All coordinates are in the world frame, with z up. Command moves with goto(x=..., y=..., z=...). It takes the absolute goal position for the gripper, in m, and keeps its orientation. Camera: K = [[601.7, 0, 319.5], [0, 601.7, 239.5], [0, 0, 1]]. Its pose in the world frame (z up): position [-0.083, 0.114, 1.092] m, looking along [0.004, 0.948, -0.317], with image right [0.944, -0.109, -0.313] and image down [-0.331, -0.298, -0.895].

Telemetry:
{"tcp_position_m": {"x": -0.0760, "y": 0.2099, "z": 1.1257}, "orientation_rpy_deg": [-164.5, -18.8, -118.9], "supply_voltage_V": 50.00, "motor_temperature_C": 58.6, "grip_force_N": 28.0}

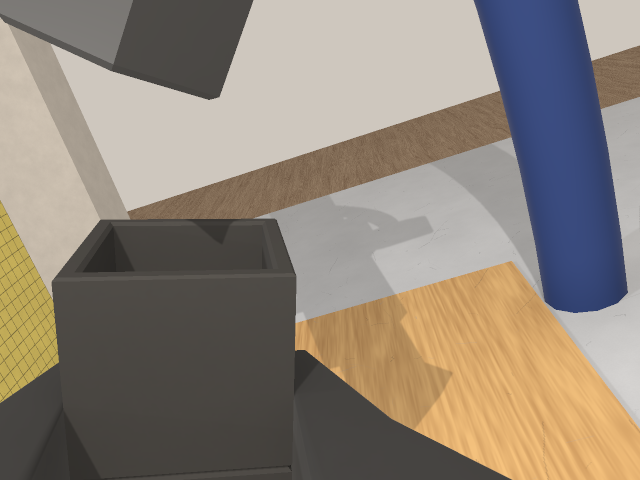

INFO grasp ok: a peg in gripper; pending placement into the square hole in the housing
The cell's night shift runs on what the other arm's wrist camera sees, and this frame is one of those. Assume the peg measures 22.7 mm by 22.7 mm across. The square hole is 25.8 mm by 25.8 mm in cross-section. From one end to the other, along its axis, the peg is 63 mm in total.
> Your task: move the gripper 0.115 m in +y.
goto(x=-0.0760, y=0.3249, z=1.1257)
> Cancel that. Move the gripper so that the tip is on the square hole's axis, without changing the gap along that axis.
goto(x=-0.0669, y=0.2077, z=1.1224)
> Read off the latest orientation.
[-164.5, -18.8, -118.9]
